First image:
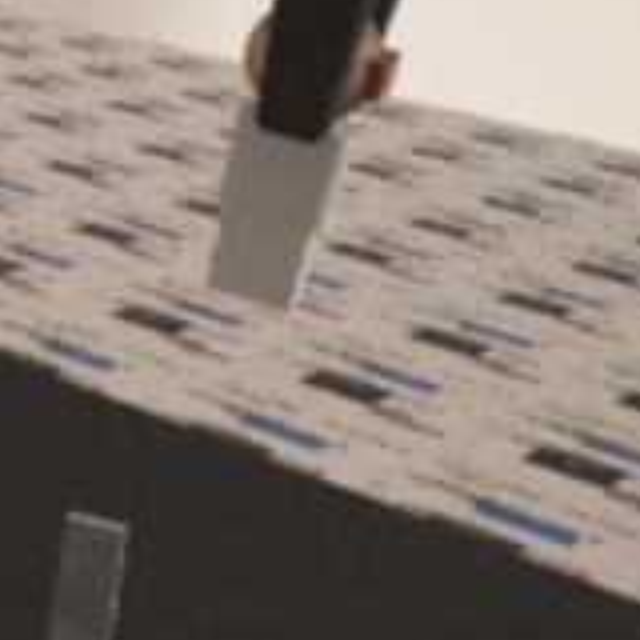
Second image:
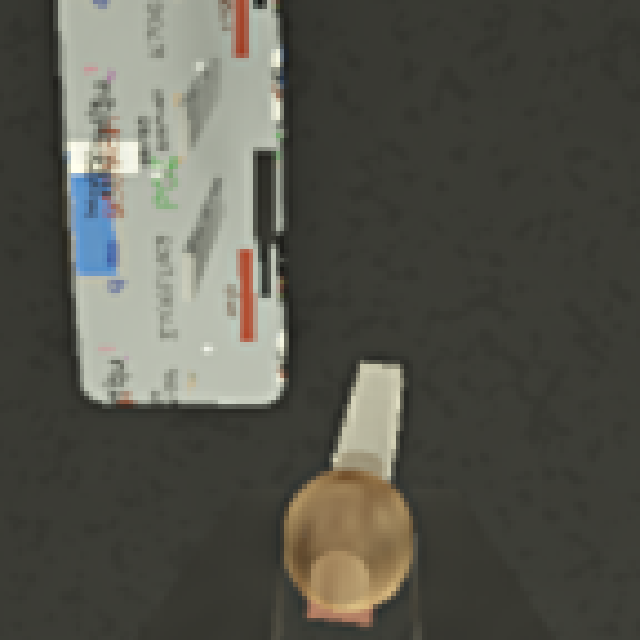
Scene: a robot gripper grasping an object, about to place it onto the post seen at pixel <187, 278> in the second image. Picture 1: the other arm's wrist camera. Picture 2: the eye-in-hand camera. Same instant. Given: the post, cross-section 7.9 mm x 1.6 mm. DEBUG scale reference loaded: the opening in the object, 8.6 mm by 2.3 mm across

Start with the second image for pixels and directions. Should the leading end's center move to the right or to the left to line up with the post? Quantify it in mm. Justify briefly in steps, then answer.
Leading end at (378, 404), post at (187, 278)
Gap along the axis ≈ 25.1 mm
Pushed straight on, it lands at (375, 336)
Its miss has a component of 194.4 px to the right
Scale that way ≈ 6.6 px/mm
Offset = 194.4 / 6.6 = 29.5 mm
Answer: 29.5 mm left
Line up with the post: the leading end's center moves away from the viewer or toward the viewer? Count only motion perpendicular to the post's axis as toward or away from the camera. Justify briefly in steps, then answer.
The second image: leading end at (378, 404), post at (187, 278)
The first image: leading end at (252, 293), post at (97, 521)
Let g be the gap along the axis, d the offset away from the second image's camera, and s the offset to the right in the second image
s ≈ 29.4 mm
In the second image it looks 6.5 mm out along the axis: 0.34 g + 0.92 d - 0.21 s = 6.5
In the first image it looks 33.5 mm out along the axis: 0.9 g - 0.17 d + 0.39 s = 33.5
Solving: g = 25.3 mm, d = 4.4 mm
Answer: Toward
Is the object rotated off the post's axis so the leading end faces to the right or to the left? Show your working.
Leading end at (378, 404)
30 mm back along its center line: (350, 531)
If it were straight, that would be at (382, 513)
The difference has a component of 27.6 px to the left
At about 8.83 px/mm, that's 27.6 / 8.83 = 3.1 mm
Its back end leans asin(3.1 / 30) = 6° that way, so its leading end points to the right
Answer: Right
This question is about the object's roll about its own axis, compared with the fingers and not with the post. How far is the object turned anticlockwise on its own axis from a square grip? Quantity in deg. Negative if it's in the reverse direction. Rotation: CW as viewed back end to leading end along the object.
-4
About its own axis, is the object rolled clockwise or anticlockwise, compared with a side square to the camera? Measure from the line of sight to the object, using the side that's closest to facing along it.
Anticlockwise
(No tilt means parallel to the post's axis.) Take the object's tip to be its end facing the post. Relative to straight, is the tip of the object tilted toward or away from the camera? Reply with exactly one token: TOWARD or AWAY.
TOWARD
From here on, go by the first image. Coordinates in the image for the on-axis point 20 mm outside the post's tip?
(119, 375)
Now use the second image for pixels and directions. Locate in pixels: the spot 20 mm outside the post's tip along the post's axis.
(169, 325)
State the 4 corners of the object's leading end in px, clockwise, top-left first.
(360, 361), (403, 367), (395, 444), (353, 439)
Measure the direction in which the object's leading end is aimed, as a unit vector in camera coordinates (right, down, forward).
[0.17, -0.41, 0.90]
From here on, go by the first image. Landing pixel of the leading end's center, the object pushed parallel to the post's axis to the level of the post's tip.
(220, 463)
